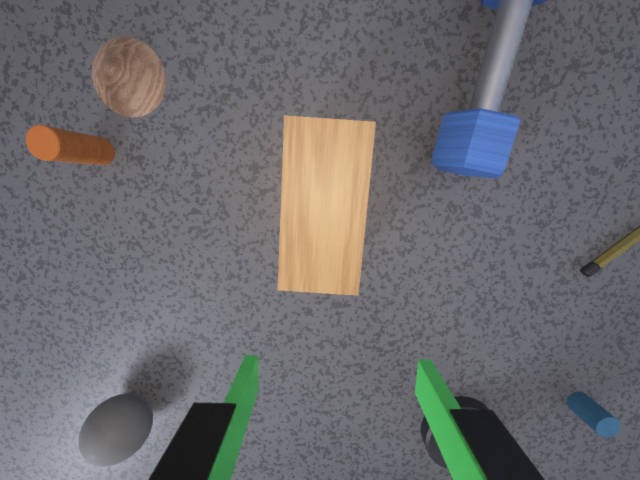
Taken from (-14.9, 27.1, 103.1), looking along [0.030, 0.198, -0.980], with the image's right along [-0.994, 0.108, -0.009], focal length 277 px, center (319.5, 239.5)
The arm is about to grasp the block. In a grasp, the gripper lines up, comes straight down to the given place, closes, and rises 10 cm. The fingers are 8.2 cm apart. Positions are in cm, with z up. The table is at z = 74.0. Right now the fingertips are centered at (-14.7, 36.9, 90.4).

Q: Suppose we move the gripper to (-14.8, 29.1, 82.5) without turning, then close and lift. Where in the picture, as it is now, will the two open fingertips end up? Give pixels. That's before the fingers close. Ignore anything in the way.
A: (268, 209) and (379, 212)

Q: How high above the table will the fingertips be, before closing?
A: 8.5 cm

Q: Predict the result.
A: It's held firmly, and lifts cleanly.

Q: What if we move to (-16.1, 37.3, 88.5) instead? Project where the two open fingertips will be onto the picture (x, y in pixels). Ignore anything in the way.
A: (291, 355) and (431, 359)

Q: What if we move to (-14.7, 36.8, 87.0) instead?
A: (270, 336) and (398, 339)

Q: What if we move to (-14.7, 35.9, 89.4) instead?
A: (260, 344) and (409, 348)

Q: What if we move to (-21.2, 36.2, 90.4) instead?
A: (382, 349) and (544, 353)
